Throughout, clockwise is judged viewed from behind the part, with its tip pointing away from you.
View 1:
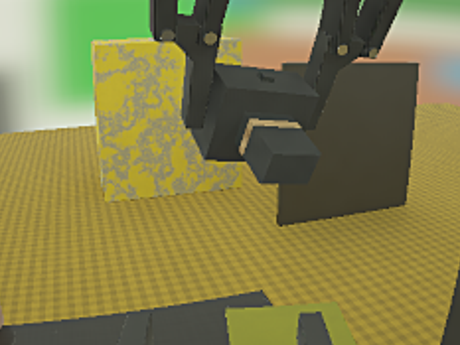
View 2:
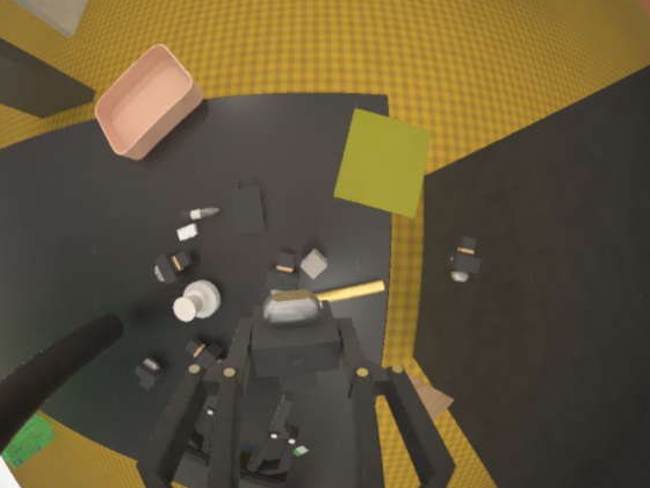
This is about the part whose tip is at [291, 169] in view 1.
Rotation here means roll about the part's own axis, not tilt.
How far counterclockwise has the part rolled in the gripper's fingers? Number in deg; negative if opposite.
5
